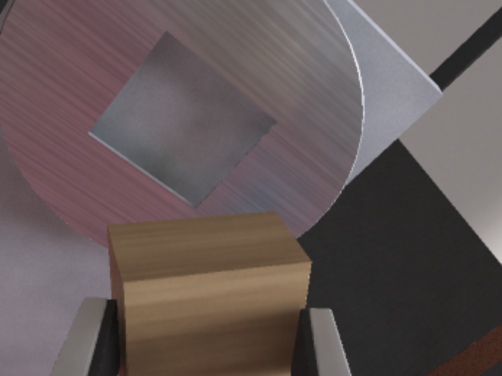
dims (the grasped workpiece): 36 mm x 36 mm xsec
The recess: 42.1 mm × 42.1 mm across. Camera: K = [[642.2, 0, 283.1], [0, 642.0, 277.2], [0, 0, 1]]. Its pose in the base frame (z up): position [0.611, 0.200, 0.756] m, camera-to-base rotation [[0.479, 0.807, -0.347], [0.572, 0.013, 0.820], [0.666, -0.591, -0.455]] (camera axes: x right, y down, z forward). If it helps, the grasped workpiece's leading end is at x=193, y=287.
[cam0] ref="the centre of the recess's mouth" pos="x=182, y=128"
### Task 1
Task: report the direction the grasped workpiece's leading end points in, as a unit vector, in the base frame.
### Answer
[-0.86, 0.43, -0.26]

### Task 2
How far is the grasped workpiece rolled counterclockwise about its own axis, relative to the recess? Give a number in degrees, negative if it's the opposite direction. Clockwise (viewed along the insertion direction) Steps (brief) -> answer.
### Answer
Across its leading end, its midline runs from x=111, y=297 to x=268, y=278
Matched to the recess, that would run from x=125, y=254 to x=251, y=316
So it's rolled about 35° counterclockwise
So: 35

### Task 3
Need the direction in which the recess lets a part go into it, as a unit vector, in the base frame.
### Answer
[-0.78, 0.63, 0.00]

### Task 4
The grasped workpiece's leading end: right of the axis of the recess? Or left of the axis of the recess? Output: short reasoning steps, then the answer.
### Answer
Leading end at x=193, y=287, recess at x=182, y=128
Gap along the axis ≈ 73.9 mm
Pushed straight in, it lands at x=215, y=139
Its miss has a component of 34.6 px right
Scale that way ≈ 3.23 px/mm
Offset = 34.6 / 3.23 = 10.7 mm
So: Right

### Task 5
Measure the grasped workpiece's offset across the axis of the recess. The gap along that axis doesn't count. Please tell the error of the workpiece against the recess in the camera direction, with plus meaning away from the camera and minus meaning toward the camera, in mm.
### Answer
+1.4 mm

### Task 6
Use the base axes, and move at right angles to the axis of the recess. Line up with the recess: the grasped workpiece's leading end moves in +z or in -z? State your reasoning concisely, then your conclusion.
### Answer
Move right ≈ -10.7 mm, along [0.56, 0.69, 0.45]
Move away from the camera ≈ -1.4 mm, along [0.28, 0.35, -0.89]
z: -10.7 × 0.45 + -1.4 × -0.89 = -3.6 mm
So: -z

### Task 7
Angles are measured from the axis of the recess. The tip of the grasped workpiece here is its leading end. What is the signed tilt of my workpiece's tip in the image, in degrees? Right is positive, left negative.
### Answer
-18°

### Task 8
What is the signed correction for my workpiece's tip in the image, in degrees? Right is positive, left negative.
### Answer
18°

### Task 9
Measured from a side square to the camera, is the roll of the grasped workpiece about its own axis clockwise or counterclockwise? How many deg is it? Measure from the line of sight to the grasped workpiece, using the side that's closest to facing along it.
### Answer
Clockwise, 20°

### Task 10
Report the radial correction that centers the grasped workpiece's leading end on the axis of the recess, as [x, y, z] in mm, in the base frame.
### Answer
[-6.4, -7.9, -3.6]

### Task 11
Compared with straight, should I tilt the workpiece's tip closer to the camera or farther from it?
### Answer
Closer to the camera.

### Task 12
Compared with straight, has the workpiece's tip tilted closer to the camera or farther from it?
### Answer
Farther from the camera.
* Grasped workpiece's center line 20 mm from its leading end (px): x=216, y=342
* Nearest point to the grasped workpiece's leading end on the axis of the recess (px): x=146, y=273
